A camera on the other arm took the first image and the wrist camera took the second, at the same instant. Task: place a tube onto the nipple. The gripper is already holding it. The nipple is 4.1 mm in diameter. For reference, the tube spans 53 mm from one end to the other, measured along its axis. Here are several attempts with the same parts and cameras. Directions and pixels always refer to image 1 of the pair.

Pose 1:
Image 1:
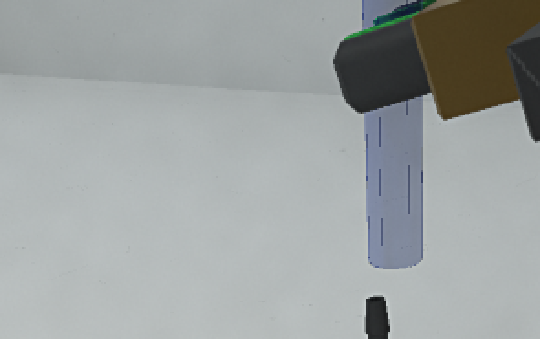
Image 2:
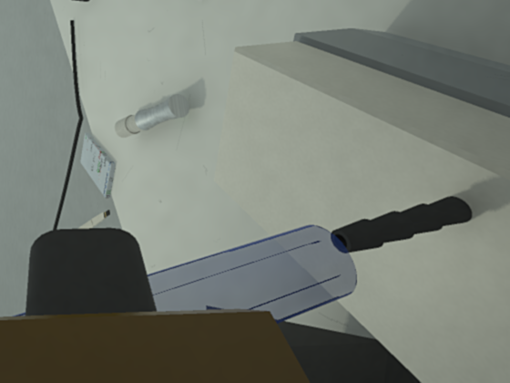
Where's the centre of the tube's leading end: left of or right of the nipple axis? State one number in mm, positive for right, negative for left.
3.6
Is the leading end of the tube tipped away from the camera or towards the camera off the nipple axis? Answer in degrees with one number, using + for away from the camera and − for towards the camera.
1
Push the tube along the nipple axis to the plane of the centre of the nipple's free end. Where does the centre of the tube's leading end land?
(397, 297)

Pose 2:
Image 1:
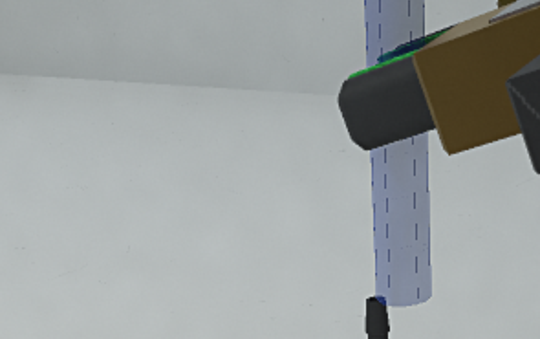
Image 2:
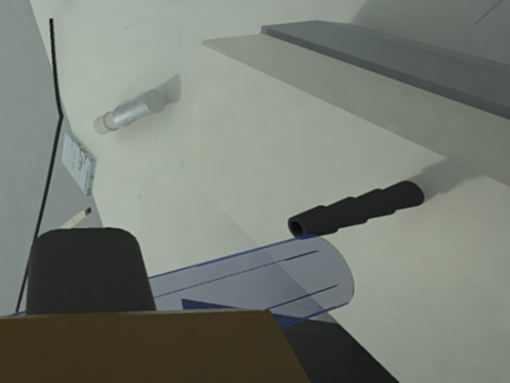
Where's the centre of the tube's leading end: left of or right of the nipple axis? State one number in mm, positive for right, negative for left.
4.6
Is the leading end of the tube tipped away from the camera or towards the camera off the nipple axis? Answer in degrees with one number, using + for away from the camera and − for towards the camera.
-2
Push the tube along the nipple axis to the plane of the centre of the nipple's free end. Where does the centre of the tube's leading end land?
(404, 305)

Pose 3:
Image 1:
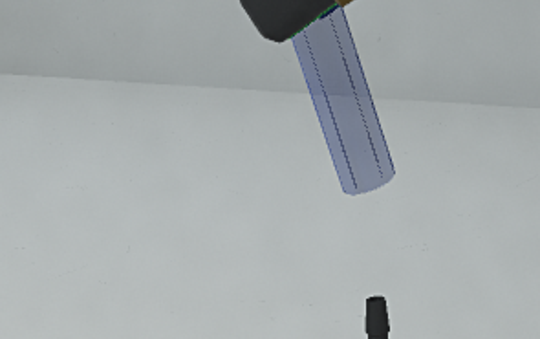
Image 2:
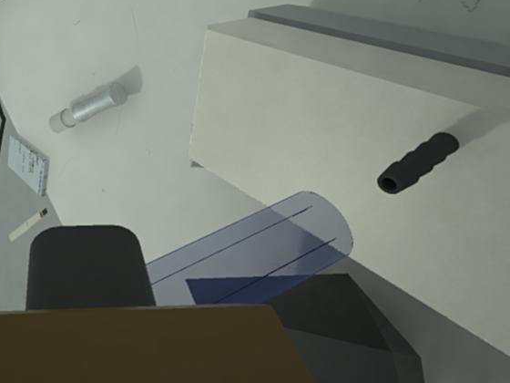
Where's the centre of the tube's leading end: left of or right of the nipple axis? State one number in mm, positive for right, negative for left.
0.2
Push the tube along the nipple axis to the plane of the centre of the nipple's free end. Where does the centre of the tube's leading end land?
(376, 296)

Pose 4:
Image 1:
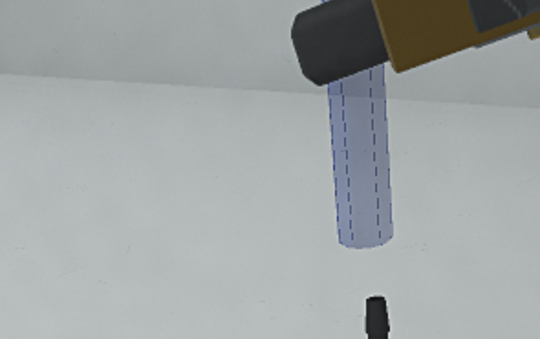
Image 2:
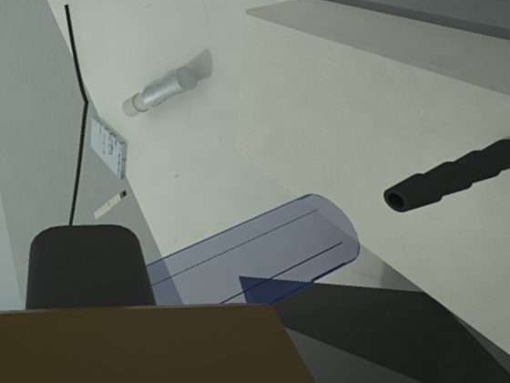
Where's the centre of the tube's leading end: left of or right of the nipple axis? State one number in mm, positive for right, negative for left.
-1.0
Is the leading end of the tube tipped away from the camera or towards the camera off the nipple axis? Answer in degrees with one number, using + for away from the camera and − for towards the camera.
2
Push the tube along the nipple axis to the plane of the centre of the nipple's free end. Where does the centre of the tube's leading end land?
(369, 300)
